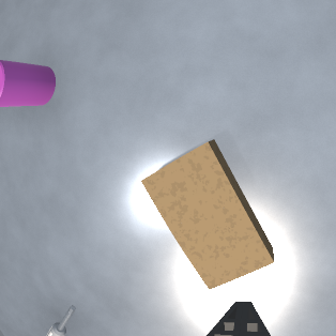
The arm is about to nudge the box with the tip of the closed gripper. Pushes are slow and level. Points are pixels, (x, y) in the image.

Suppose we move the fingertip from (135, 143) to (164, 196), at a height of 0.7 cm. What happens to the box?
It slides, and turns counterclockwise by about 15° (seen from above).
